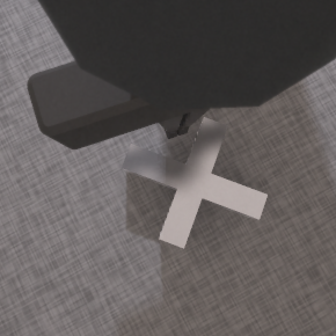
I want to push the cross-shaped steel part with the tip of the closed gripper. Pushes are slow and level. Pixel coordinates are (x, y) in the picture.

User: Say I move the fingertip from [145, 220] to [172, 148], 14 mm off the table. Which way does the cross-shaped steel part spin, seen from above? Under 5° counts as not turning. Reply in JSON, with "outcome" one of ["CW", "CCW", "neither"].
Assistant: {"outcome": "CW"}
